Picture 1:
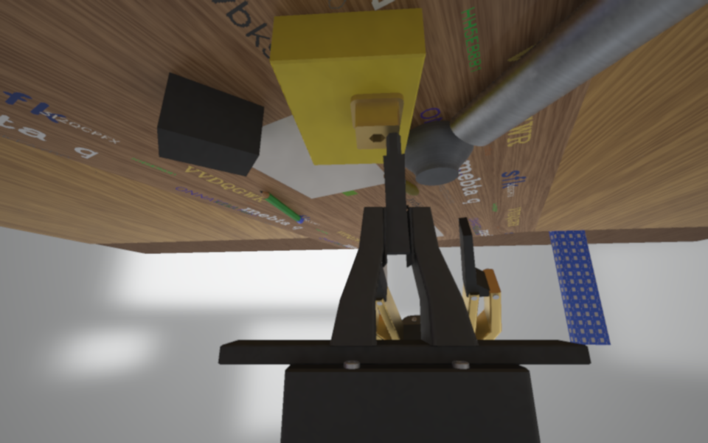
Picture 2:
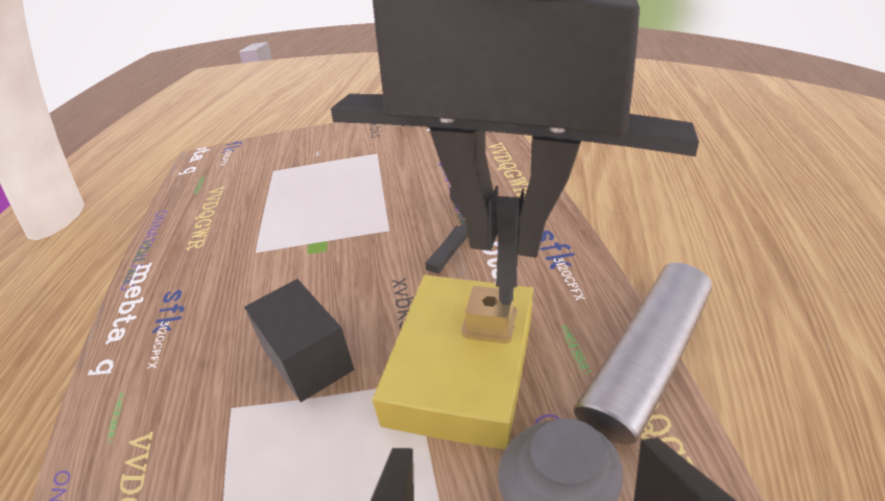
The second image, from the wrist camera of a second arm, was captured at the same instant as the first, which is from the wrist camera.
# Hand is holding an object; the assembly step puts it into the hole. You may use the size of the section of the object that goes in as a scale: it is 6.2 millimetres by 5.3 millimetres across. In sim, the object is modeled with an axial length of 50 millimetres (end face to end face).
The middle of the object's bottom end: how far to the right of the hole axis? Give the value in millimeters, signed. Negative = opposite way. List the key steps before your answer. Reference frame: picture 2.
Tip at (505, 300), hole at (489, 301)
Gap along the axis ≈ 0.2 mm
Pushed straight in, it lands at (505, 301)
Its miss has a component of 16.0 px to the right
Scale that way ≈ 2.36 px/mm
Offset = 16.0 / 2.36 = 6.8 mm
Answer: +6.8
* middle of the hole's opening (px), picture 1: (377, 138)
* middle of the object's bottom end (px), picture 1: (393, 136)
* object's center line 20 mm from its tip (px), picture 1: (395, 179)
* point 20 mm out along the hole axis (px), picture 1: (378, 181)
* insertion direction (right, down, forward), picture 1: [0.00, -0.96, 0.27]
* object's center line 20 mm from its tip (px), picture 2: (507, 264)
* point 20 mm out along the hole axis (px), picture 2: (489, 265)
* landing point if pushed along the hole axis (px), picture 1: (393, 135)
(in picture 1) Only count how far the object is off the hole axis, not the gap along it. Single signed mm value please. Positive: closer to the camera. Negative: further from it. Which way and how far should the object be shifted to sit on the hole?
-1.0
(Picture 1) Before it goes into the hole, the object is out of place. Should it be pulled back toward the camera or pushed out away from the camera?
Pushed out
